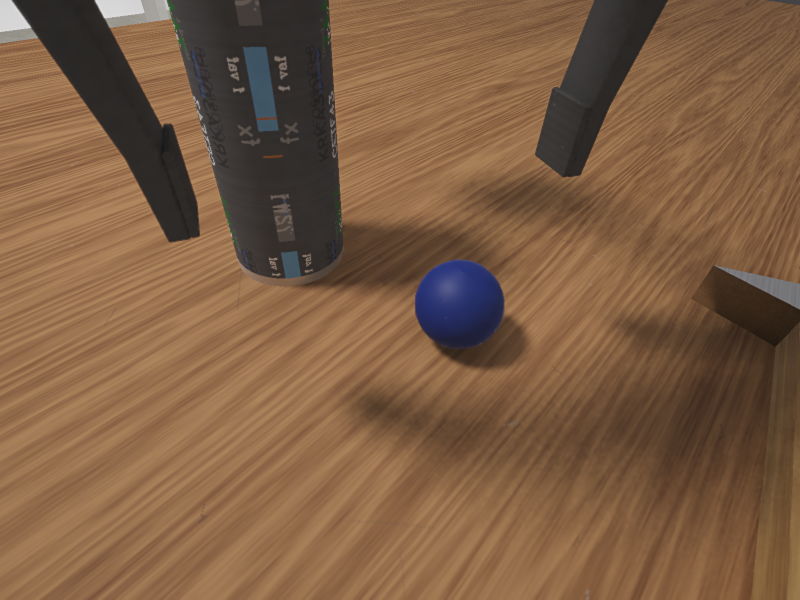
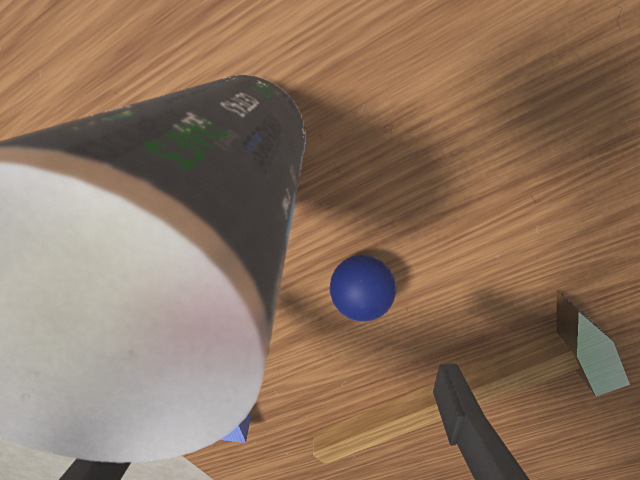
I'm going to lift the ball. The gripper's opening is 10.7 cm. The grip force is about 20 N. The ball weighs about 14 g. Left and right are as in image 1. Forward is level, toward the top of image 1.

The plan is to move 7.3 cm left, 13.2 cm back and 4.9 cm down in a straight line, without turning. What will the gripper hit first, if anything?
The can
